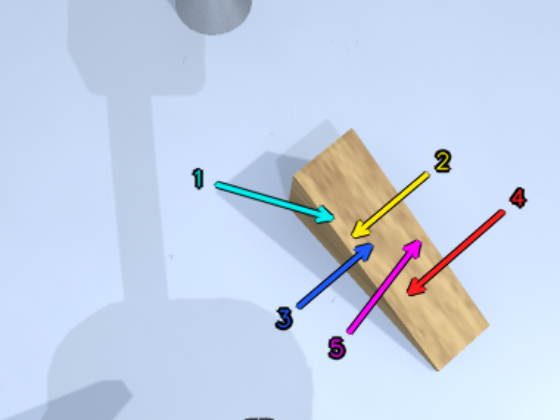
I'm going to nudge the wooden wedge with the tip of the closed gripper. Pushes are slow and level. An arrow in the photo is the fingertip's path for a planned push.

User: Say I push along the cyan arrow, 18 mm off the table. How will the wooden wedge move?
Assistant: It slides, and turns clockwise by about 10° (seen from above).
